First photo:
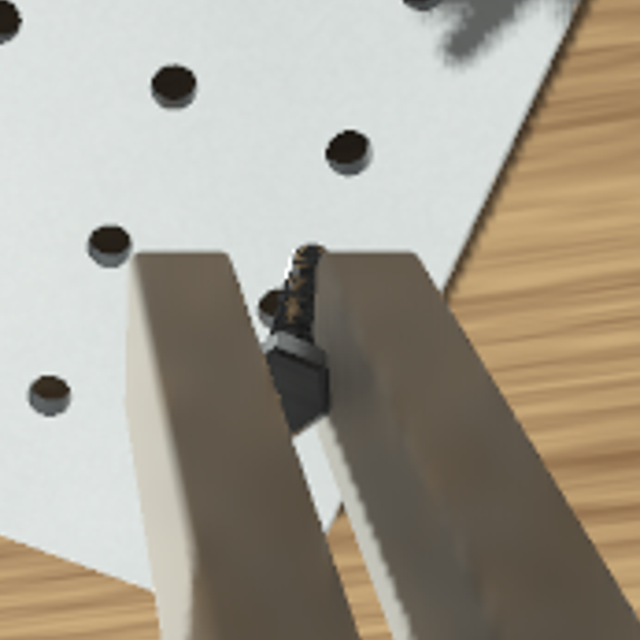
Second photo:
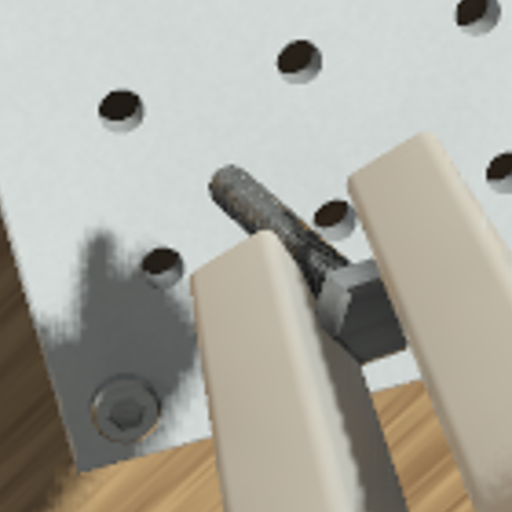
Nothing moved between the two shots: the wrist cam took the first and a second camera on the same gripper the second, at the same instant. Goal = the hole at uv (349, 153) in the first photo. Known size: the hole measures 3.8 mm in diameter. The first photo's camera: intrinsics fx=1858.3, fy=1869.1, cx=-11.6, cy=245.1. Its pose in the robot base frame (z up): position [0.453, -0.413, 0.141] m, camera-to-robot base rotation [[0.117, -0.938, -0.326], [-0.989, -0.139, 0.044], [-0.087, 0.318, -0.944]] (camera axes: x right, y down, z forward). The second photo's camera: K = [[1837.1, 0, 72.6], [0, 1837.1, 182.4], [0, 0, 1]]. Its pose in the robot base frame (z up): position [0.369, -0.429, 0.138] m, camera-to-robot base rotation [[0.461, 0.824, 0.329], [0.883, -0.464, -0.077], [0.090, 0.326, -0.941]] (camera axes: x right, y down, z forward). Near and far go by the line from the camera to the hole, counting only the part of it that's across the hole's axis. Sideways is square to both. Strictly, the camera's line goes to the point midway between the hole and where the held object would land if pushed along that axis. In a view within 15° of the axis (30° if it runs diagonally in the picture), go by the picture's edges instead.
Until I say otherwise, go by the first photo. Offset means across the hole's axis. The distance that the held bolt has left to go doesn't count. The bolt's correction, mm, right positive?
4.8 mm
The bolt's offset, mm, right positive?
-4.8 mm
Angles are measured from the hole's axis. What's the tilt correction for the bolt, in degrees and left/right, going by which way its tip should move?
6.7° left
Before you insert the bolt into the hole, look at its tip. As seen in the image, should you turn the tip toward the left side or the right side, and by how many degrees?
The left side, 6.7 degrees
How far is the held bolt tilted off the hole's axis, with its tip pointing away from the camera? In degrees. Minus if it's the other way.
+5.4
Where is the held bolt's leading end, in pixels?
(312, 264)
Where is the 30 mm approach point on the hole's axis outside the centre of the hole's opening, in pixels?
(394, 280)
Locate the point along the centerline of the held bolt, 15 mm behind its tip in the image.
(296, 333)
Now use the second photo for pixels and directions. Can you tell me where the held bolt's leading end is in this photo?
(228, 185)
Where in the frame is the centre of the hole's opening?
(121, 111)
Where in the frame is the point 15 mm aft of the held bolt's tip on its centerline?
(308, 257)
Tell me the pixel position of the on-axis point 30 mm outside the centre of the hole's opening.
(174, 244)
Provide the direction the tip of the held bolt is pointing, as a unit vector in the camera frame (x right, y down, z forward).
[-0.23, -0.28, 0.93]
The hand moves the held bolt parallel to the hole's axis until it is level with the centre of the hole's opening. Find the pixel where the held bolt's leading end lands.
(172, 75)
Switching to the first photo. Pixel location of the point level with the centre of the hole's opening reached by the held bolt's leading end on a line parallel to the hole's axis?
(286, 153)
